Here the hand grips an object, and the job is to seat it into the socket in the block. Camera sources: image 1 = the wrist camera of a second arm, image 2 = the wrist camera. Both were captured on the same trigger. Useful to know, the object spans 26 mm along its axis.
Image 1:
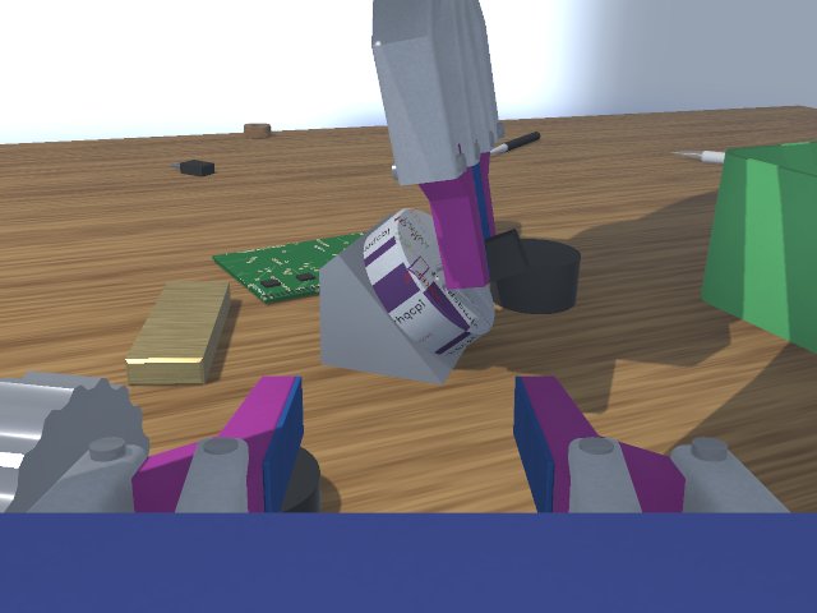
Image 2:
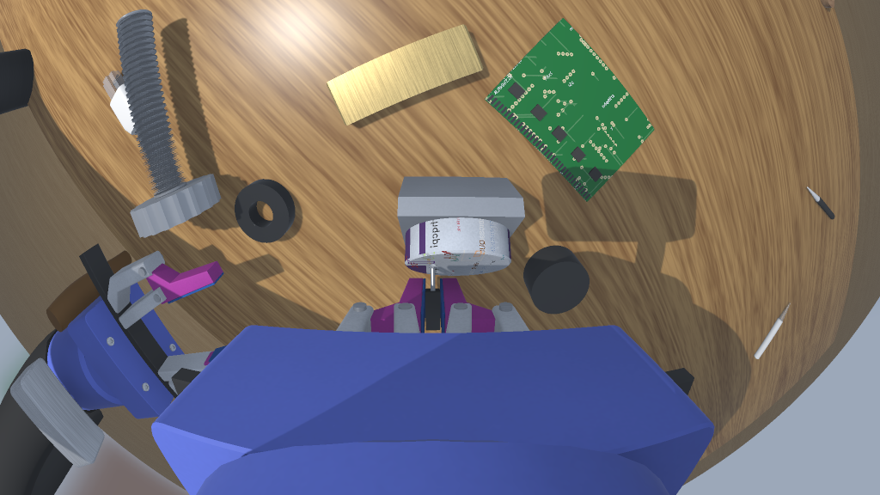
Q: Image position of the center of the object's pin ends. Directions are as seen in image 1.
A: (440, 276)
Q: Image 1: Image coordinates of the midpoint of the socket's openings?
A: (440, 282)
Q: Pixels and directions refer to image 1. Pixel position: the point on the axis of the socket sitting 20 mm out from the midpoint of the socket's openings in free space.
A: (493, 244)
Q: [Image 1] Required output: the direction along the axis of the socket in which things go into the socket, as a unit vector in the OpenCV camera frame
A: [-0.72, 0.52, 0.45]
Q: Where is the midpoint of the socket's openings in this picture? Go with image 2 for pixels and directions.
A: (432, 266)
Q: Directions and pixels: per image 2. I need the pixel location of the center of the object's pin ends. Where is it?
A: (432, 268)
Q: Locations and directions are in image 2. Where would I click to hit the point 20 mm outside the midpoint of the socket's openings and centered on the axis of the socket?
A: (432, 313)
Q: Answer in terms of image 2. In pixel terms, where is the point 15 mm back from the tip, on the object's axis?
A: (432, 303)
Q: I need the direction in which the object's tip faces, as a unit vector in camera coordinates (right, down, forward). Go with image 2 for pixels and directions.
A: [0.00, -1.00, -0.02]
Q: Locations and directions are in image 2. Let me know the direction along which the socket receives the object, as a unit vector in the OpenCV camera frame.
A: [0.00, -0.96, 0.26]
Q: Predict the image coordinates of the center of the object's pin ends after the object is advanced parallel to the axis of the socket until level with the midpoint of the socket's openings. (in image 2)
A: (432, 265)
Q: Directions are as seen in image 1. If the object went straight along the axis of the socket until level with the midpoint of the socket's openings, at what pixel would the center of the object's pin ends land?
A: (437, 278)
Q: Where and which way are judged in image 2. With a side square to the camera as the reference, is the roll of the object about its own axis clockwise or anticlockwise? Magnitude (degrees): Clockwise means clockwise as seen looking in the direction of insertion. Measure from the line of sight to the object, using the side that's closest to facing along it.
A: Can't tell exactly from this view: somewhere between 25° clockwise and 3° anticlockwise. I'd look again from closer, or from another side.
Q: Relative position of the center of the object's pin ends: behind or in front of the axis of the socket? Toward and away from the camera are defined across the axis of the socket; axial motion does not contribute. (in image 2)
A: in front
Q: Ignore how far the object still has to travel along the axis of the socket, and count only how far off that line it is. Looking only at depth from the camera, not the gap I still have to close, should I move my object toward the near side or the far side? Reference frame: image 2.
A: Toward the far side.
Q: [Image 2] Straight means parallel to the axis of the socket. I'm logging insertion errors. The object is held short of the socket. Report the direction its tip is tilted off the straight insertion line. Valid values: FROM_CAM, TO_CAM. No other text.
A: TO_CAM
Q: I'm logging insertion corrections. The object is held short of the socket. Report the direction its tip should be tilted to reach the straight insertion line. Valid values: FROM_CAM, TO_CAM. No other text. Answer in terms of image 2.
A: FROM_CAM
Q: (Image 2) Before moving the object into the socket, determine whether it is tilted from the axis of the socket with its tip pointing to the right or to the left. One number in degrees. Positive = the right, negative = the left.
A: 0
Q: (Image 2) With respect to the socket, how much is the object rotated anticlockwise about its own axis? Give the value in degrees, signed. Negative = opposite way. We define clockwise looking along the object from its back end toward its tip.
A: 0
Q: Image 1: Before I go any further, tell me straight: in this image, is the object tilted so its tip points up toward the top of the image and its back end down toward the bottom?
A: Yes
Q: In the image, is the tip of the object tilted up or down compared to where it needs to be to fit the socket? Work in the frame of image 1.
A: up
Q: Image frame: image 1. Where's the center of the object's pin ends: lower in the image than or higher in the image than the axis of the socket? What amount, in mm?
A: 1.5 mm higher
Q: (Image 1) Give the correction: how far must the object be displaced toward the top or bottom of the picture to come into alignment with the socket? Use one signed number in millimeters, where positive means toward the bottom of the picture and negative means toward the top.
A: +1.5 mm
